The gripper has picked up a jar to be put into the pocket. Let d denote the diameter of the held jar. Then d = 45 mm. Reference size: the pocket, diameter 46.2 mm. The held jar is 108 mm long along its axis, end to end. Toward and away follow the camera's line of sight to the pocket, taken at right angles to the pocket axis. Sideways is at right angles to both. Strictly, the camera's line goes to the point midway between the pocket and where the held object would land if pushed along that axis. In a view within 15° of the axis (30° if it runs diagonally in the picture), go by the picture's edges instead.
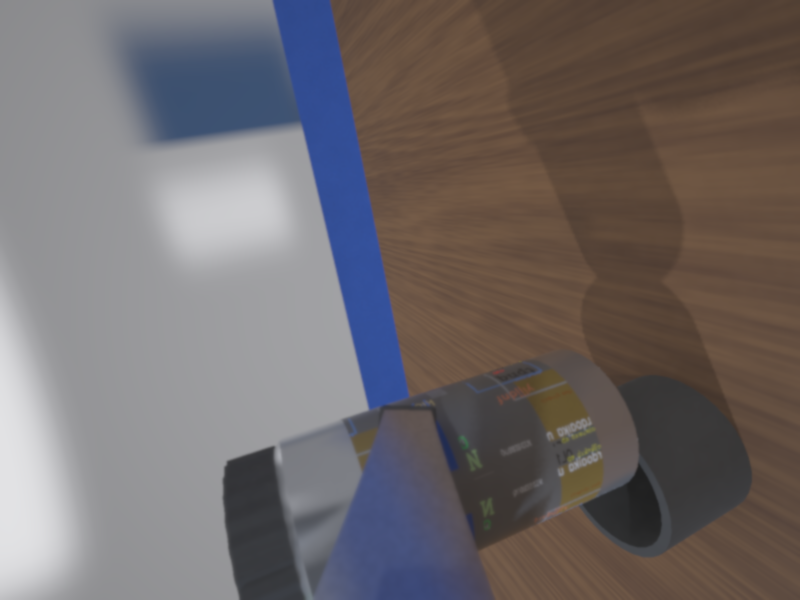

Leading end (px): (585,414)
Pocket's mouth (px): (602,479)
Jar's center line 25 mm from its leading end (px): (520,438)
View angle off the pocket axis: 58°
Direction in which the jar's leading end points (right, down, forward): [0.93, -0.24, 0.28]
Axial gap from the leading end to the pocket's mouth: 6.8 mm
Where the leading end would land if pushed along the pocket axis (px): (601,406)

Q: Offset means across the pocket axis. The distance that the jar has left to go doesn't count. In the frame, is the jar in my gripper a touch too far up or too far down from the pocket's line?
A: up

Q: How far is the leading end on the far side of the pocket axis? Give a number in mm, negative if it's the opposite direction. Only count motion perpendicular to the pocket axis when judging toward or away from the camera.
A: -23.0

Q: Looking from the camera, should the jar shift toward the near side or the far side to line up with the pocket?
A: Far side
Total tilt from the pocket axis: 3°
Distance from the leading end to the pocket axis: 30.5 mm
